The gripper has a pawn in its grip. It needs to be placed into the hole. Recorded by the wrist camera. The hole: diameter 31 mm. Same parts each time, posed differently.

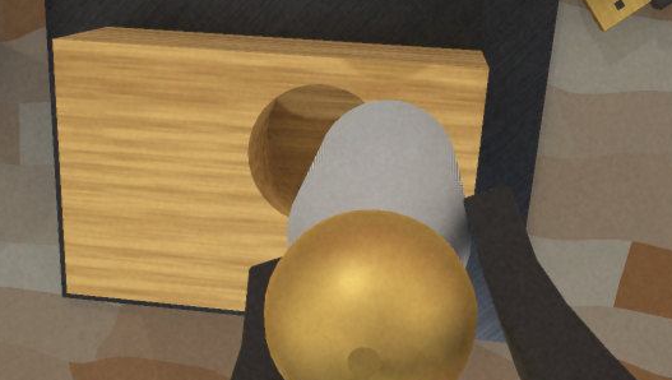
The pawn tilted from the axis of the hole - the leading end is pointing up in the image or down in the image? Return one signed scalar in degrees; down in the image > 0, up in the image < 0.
0
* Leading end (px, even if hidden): (386, 169)

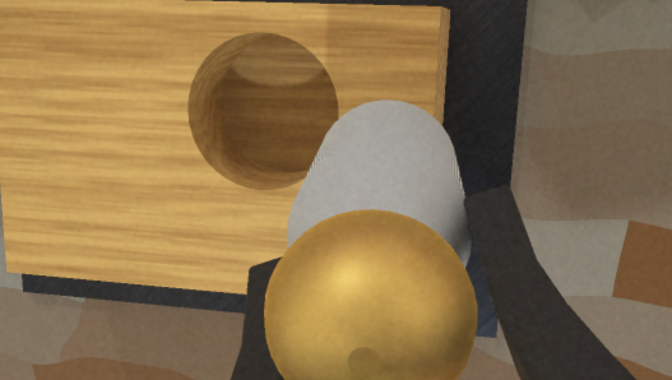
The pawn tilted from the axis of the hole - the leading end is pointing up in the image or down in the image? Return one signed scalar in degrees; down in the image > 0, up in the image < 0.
-4
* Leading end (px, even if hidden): (386, 169)

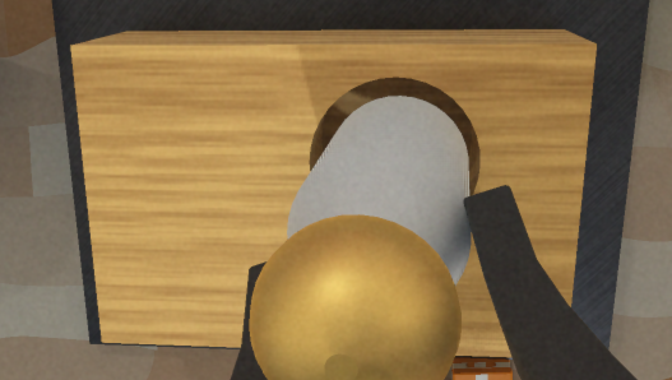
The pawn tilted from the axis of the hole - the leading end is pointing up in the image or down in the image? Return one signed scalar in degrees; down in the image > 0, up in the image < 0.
-1
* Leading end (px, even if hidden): (397, 165)

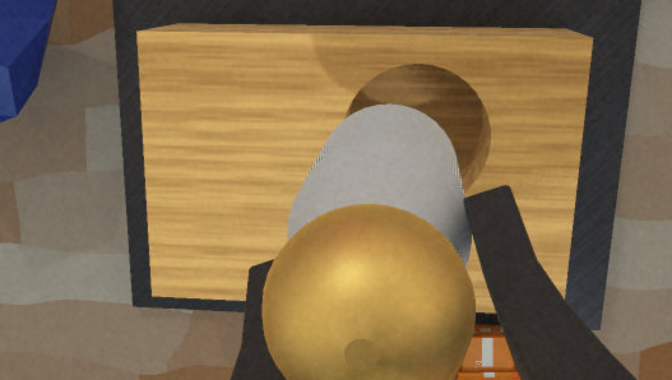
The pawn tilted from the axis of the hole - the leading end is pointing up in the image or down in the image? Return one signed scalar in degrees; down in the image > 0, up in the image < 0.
0
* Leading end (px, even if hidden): (387, 173)

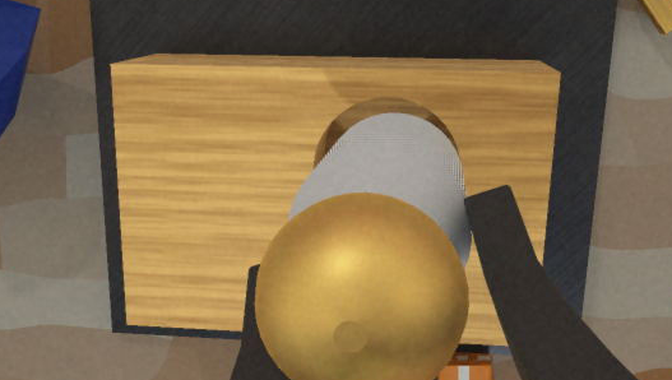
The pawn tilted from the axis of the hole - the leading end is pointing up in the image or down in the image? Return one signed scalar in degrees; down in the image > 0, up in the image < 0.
1
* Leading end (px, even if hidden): (393, 182)
